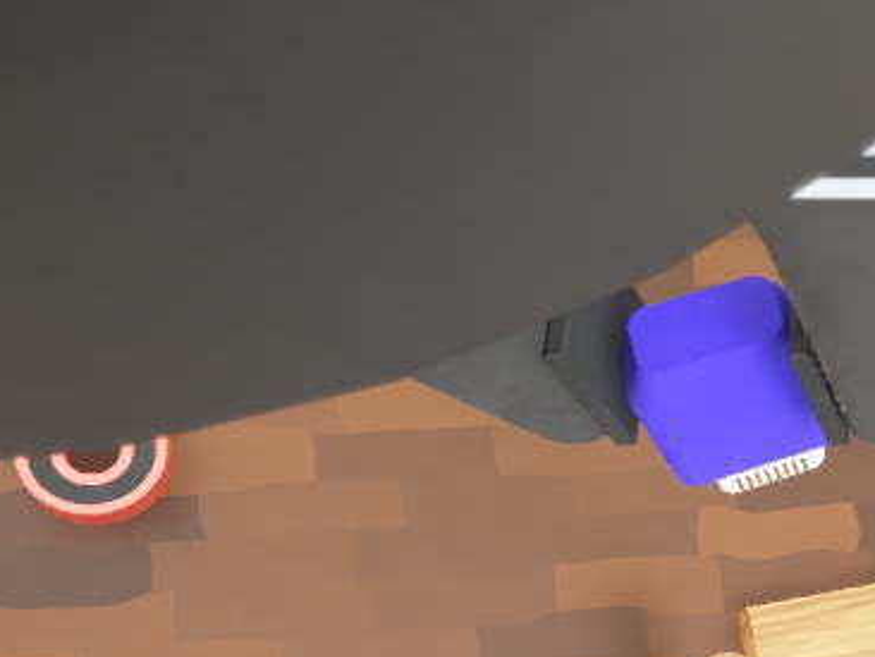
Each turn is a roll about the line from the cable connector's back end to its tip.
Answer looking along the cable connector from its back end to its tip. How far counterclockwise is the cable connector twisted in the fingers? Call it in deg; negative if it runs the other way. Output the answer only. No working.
+19
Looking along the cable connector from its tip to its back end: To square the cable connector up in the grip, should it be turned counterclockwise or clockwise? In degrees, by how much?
counterclockwise, 19°
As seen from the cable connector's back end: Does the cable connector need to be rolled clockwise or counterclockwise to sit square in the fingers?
clockwise
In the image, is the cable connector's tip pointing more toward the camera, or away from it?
away
